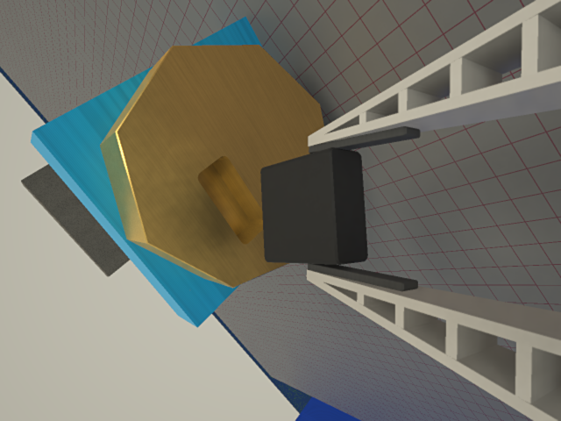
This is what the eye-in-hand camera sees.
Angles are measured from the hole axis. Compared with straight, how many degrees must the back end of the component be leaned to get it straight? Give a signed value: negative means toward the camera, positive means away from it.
-5°
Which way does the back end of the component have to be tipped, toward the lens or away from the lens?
Toward the lens
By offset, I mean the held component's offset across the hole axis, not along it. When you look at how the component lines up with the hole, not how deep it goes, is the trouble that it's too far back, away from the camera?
Yes
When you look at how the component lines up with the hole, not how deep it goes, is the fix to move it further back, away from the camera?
No
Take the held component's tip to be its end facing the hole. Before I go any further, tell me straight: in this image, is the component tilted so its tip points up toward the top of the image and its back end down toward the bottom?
No
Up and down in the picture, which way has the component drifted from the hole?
Down
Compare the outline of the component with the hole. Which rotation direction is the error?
Clockwise
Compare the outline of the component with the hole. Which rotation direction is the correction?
Counterclockwise
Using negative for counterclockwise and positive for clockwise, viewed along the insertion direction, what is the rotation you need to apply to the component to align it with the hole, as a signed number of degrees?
-38°
